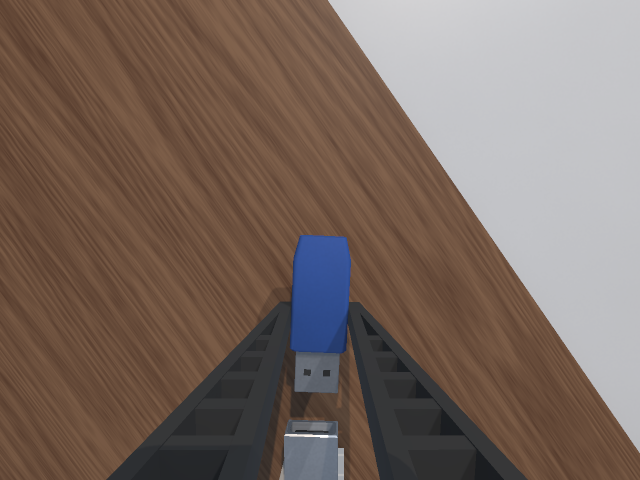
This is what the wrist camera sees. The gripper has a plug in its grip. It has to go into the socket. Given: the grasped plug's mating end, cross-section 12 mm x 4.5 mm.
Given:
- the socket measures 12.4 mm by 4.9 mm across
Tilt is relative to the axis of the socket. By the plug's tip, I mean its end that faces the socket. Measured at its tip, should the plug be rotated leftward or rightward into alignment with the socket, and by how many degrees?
Rightward, 3°
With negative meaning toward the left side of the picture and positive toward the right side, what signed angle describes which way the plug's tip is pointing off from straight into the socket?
-3°
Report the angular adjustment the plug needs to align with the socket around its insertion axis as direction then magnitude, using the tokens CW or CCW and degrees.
CW 4
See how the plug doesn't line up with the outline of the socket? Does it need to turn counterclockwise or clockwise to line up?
clockwise
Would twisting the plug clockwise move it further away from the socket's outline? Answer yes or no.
No
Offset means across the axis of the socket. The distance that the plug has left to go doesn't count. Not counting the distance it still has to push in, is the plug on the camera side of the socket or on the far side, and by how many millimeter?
On the camera side, 2.9 mm.
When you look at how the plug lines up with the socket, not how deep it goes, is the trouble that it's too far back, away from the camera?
No
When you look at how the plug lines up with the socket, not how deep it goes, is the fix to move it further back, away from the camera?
Yes
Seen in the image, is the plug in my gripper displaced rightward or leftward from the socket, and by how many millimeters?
Rightward, 1.2 mm
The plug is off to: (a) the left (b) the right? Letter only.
b
